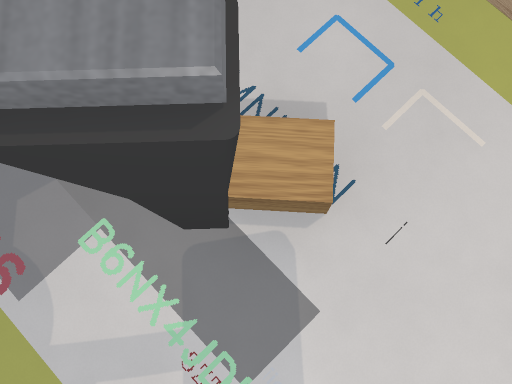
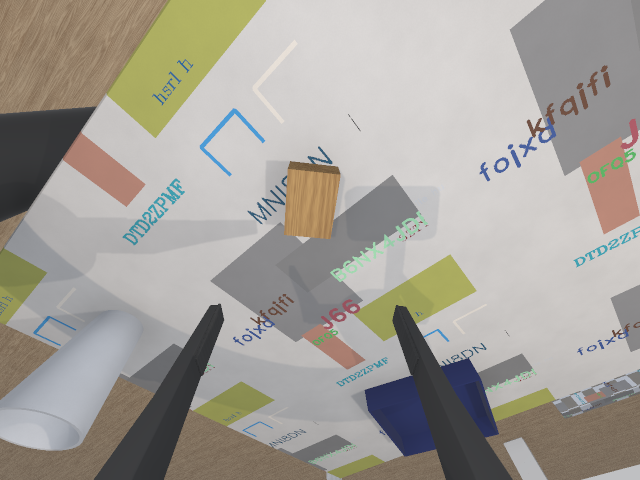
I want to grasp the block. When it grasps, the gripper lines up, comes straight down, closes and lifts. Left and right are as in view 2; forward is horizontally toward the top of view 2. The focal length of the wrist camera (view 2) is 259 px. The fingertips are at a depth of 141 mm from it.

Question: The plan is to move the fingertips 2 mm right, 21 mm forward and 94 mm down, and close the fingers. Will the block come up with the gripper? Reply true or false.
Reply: false

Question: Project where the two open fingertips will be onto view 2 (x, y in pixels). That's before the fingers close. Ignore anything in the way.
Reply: [255, 206] and [369, 208]

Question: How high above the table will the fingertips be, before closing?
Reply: 27 mm

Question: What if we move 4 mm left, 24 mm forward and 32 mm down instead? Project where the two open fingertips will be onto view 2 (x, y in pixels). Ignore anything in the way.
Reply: [223, 242] and [378, 245]

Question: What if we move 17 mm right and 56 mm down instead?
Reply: [269, 254] and [396, 256]

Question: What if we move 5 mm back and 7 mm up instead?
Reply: [220, 329] and [396, 330]

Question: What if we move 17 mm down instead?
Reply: [231, 290] and [386, 291]

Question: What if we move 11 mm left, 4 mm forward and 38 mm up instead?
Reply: [164, 375] and [394, 375]

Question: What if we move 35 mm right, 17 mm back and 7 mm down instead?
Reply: [290, 322] and [442, 323]

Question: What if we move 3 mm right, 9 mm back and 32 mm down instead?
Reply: [245, 285] and [383, 286]
